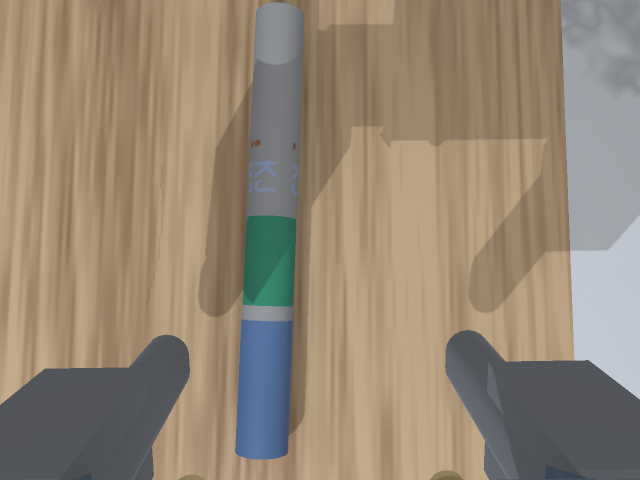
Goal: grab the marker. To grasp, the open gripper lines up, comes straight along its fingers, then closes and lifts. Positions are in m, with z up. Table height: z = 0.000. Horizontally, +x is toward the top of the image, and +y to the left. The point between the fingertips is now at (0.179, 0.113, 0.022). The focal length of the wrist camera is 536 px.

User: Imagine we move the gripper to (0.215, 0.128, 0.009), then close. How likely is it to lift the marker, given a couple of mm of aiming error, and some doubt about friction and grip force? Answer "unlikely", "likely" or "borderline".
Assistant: likely

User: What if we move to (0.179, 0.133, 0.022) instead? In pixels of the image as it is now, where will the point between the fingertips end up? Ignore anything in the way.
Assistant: (248, 360)

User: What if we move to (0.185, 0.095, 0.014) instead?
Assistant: (377, 337)

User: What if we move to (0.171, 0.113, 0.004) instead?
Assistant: (317, 378)
